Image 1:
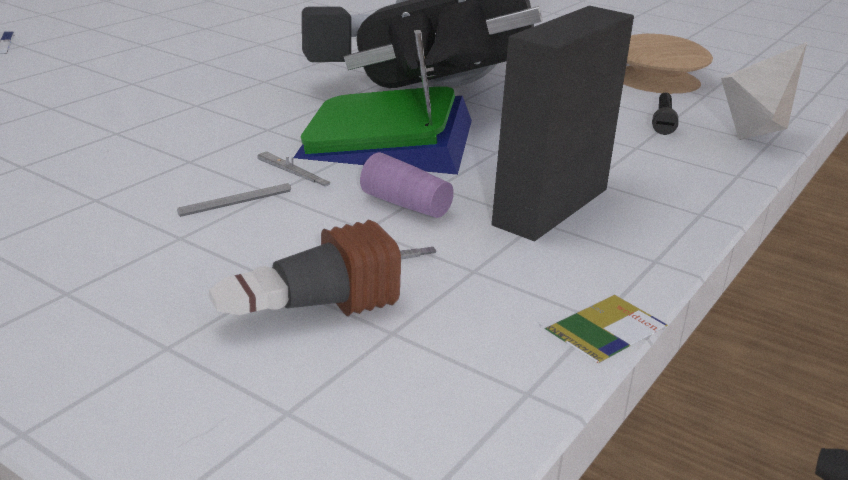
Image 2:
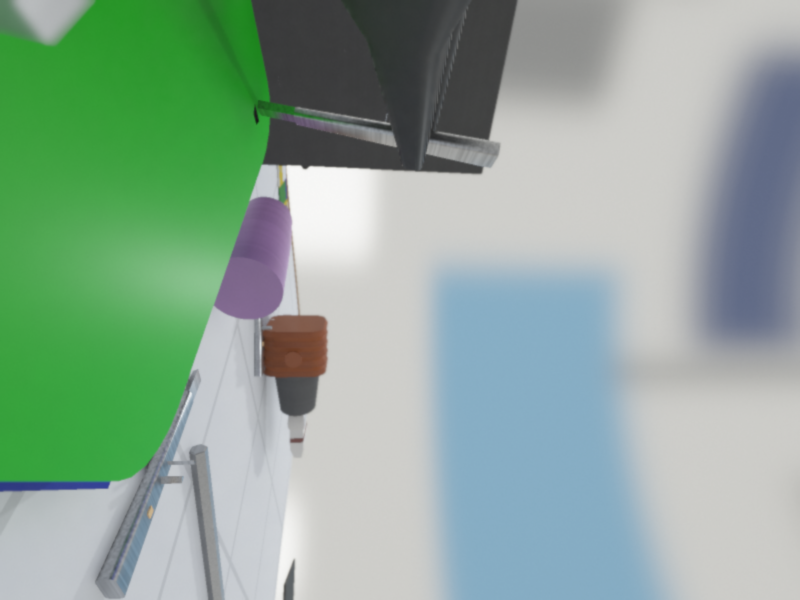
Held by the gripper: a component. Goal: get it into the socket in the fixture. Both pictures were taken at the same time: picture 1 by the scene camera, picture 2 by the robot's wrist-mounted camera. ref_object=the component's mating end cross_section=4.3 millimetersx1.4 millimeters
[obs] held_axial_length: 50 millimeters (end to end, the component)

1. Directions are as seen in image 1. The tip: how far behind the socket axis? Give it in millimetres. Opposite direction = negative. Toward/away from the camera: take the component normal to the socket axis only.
-0.6
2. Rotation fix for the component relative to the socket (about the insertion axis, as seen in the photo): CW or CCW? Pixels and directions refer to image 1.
CW
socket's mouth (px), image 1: [426, 124]
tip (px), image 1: [430, 124]
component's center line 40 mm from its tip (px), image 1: [420, 50]
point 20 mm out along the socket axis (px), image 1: [421, 88]
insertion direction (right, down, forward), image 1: [0.14, 0.88, 0.45]
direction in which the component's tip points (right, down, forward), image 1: [0.14, 0.88, 0.45]
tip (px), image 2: [259, 108]
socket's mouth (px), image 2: [255, 115]
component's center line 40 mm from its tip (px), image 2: [449, 146]
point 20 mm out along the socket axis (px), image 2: [352, 135]
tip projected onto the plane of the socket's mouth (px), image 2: [259, 108]
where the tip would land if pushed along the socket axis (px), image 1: [430, 124]
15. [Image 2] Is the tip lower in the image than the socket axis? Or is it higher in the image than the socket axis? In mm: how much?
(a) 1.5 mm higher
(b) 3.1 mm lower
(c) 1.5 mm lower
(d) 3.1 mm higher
a
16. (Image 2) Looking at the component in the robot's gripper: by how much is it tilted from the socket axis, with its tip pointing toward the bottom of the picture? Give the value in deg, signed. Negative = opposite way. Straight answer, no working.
0
